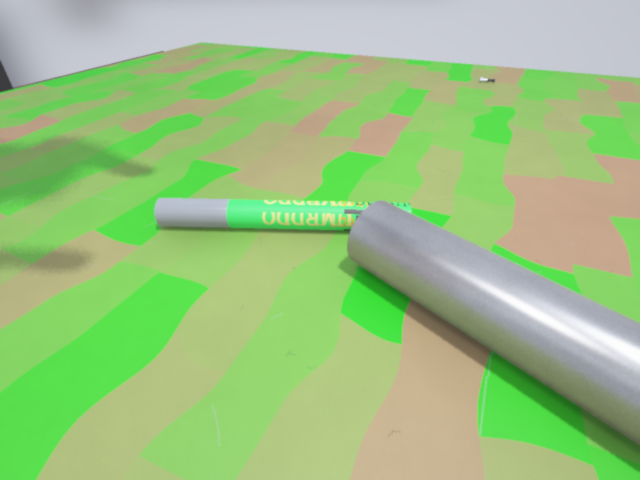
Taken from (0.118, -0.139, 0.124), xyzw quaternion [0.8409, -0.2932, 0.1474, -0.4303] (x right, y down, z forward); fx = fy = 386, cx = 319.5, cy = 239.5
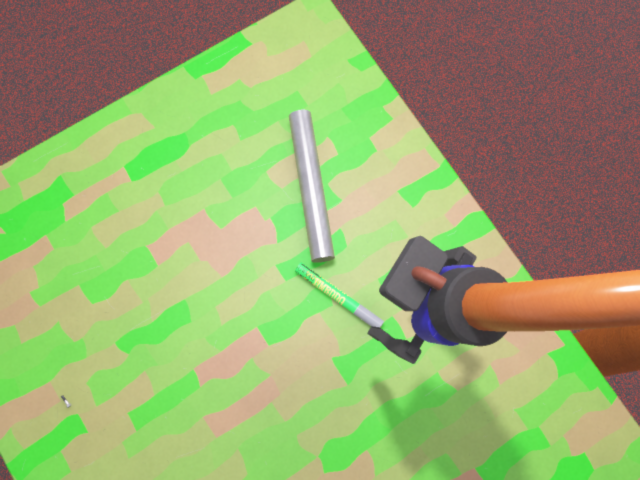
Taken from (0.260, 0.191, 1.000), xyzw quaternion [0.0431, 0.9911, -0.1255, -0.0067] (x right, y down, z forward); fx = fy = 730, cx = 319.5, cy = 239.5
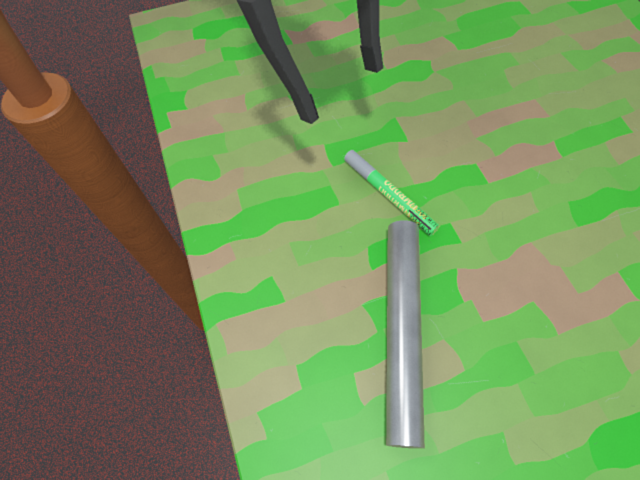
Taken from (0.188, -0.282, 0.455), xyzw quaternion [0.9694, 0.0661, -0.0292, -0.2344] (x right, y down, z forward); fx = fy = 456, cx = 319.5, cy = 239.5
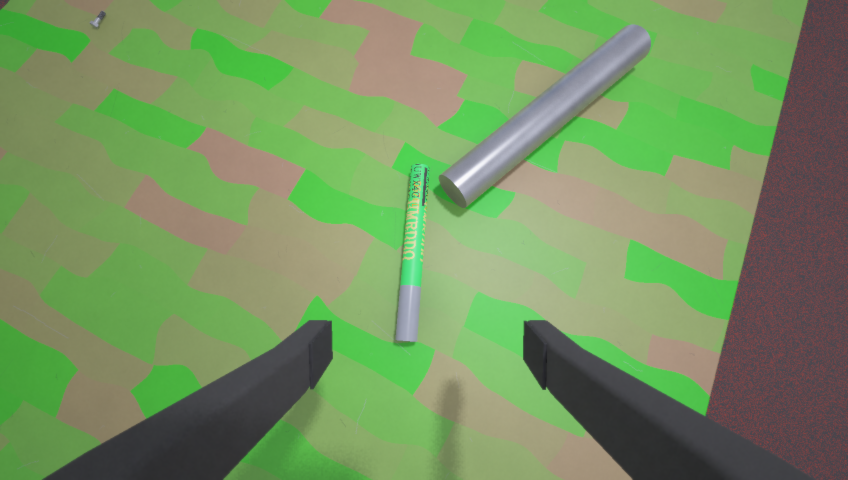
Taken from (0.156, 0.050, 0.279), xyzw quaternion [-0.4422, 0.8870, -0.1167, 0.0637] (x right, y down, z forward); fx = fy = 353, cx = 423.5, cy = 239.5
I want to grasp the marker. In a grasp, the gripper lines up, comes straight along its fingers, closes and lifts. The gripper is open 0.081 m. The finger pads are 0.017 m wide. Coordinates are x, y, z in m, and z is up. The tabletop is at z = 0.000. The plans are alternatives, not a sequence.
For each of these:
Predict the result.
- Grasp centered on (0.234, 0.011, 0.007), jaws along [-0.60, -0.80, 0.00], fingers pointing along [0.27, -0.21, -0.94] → It's held firmly, and lifts cleanly.
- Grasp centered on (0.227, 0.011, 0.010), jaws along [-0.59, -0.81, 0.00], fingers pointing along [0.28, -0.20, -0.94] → It's held firmly, and lifts cleanly.
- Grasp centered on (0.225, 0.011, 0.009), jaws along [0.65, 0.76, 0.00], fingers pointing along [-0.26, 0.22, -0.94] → It's held firmly, and lifts cleanly.
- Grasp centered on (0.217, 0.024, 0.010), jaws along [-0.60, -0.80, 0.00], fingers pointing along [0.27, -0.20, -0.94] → It's held firmly, and lifts cleanly.
